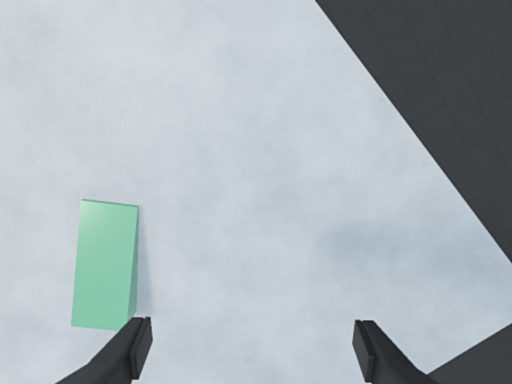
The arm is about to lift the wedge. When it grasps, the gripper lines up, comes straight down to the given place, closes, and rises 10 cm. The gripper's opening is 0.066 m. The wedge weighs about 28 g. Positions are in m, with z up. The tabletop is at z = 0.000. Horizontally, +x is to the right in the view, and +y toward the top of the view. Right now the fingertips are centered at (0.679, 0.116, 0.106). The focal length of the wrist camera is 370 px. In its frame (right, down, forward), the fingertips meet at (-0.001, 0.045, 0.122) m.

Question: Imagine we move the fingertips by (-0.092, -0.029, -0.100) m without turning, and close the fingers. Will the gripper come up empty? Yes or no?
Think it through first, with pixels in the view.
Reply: Open fingertips: (50, 254) and (158, 256)
Their height above the table: 0.005 m
Way in: clear.
The fingers overlap it by 0.007 m from their tips.
Width at the pads: 0.033 m
Once gripped, the pads press on it about 5° from head-on.
Weight: about 28 g
Center of mass: (106, 276), 0.014 m horizontally from the middle of where it's gripped
The pads can hold that.
Answer: No
